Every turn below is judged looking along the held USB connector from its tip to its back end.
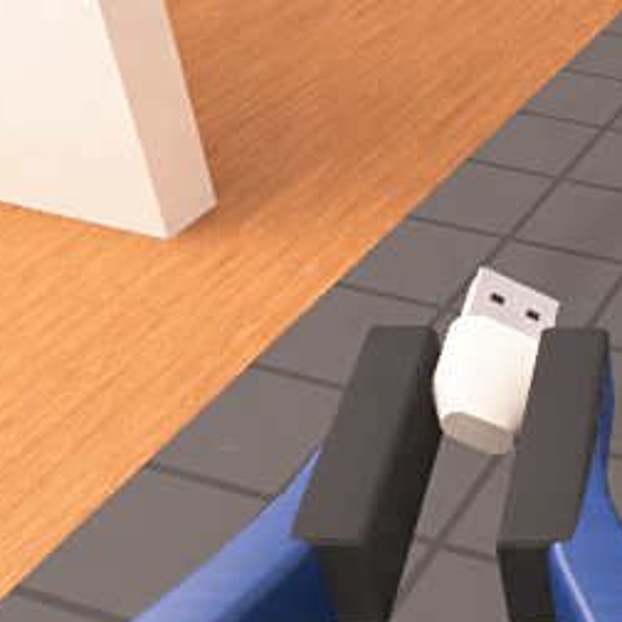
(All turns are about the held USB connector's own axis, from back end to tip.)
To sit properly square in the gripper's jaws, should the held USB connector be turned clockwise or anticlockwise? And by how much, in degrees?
30.0° clockwise

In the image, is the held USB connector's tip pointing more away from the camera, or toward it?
Away
